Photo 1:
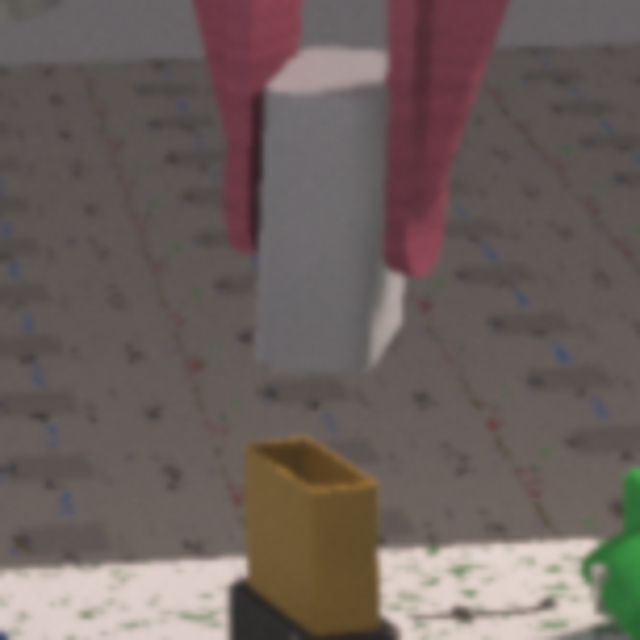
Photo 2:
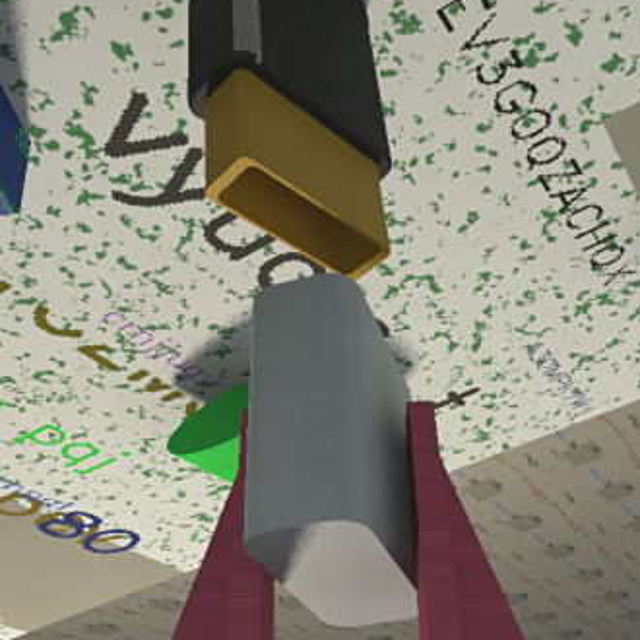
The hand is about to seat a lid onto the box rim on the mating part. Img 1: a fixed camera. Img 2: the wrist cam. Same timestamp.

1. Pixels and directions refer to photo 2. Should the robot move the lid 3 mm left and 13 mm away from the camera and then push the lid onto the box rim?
Not yet. That move goes the wrong way. Tilt the lid's rear end 4° right, pivoting on its leading end. Twist it 28° counterclockwise, as seen from its rear end. Move the lid 3 mm left and 13 mm towards the camera. Then slide it straight on.
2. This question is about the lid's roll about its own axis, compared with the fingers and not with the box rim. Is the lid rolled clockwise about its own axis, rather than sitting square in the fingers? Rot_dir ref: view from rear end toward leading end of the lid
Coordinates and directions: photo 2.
No
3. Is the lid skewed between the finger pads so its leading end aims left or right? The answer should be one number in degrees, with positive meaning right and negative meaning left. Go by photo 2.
0
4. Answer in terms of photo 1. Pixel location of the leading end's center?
(329, 342)
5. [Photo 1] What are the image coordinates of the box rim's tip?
(309, 463)
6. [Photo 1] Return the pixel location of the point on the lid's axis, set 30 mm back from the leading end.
(340, 98)
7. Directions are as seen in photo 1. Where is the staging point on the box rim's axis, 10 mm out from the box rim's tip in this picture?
(308, 381)
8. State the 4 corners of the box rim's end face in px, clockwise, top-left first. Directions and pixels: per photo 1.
(240, 443), (307, 436), (381, 484), (312, 492)
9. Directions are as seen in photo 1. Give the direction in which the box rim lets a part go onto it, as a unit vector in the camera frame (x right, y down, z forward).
[0.00, 0.99, 0.17]
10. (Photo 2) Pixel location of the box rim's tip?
(303, 224)
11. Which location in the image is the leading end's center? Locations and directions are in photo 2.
(337, 350)
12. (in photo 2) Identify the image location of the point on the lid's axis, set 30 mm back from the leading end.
(343, 554)
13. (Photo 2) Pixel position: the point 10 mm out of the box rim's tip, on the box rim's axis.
(308, 281)
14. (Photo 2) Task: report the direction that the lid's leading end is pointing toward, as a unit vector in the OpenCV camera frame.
[-0.05, -0.84, 0.54]
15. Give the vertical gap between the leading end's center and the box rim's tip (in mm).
12 mm
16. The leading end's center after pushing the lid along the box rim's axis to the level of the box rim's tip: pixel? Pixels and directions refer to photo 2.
(330, 285)
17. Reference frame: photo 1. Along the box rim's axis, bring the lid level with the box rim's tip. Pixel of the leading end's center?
(331, 438)
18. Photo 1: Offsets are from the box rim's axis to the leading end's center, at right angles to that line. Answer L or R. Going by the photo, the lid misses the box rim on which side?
R
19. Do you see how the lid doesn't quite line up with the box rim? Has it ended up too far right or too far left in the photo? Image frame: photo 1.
It's ended up too far right.
